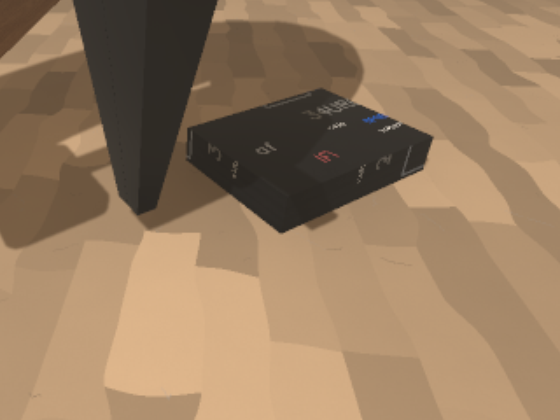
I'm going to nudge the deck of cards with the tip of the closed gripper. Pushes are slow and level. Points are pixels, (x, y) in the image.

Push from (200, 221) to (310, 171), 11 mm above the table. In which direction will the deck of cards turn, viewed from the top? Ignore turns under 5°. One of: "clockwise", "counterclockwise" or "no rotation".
counterclockwise
